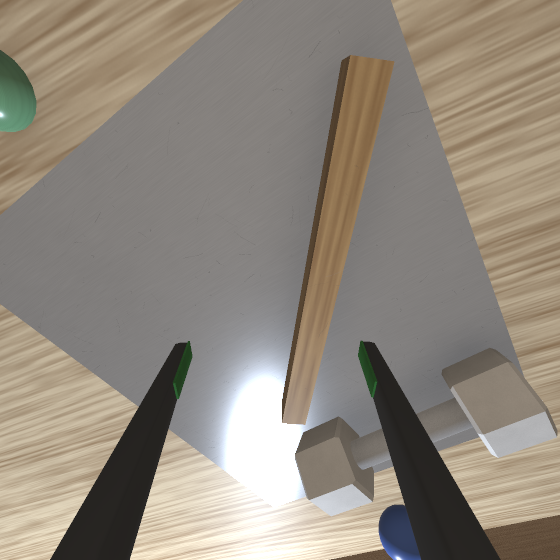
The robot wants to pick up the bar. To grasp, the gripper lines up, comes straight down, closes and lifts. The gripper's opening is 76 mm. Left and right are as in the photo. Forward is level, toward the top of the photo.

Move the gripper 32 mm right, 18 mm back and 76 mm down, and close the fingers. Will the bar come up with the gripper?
Yes.

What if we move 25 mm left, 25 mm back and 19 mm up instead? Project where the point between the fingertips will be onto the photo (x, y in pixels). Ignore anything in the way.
(218, 421)

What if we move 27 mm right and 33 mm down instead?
(324, 306)
